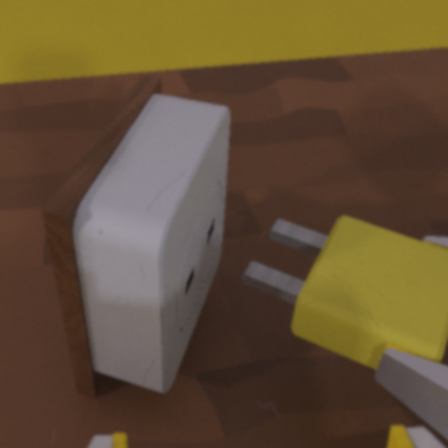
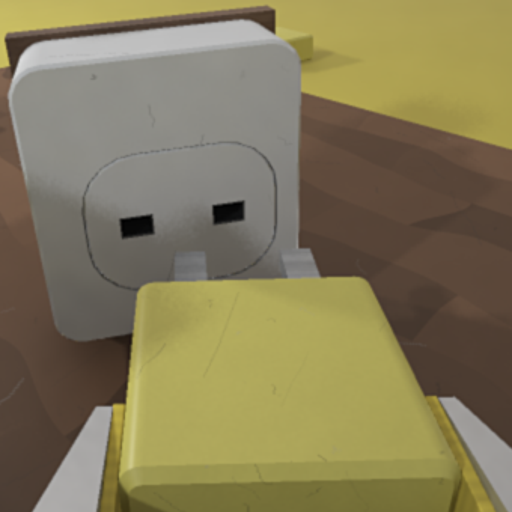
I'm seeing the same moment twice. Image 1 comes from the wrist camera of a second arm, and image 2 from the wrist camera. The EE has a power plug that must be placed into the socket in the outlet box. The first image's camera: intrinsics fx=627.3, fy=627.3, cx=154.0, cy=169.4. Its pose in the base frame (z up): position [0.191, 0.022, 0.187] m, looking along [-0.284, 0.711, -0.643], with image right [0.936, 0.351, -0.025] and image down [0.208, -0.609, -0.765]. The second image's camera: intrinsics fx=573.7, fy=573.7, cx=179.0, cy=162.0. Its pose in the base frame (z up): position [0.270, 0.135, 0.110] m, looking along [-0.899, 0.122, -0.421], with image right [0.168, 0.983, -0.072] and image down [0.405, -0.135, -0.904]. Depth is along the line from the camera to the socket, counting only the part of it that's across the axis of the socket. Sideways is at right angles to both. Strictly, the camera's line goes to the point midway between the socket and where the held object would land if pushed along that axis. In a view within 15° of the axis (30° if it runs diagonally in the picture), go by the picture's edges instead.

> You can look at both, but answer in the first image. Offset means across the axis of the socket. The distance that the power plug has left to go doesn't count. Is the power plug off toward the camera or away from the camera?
away from the camera
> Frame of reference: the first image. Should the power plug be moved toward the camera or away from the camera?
toward the camera
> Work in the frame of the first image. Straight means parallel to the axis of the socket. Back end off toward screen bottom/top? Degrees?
Toward screen bottom, 7°
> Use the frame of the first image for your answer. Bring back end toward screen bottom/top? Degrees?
Toward screen top, 7°
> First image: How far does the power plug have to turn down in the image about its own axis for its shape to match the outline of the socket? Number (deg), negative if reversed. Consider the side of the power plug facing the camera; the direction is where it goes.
+2
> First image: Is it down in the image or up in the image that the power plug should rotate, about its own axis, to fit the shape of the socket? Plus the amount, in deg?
down, 2 degrees
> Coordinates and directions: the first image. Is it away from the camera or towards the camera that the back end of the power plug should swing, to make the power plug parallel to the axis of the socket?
away
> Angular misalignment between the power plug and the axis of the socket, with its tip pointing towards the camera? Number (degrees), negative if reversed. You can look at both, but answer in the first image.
-6
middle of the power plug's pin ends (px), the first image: (260, 249)
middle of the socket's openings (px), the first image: (200, 254)
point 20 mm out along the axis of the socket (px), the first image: (263, 271)
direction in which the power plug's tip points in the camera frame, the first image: [-0.87, -0.31, 0.40]
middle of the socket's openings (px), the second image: (183, 219)
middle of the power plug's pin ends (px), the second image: (241, 256)
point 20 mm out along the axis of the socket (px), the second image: (200, 268)
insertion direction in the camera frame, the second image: [-0.17, -0.40, 0.90]
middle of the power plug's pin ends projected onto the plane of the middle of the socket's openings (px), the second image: (223, 218)
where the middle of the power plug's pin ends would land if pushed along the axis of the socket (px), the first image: (209, 236)
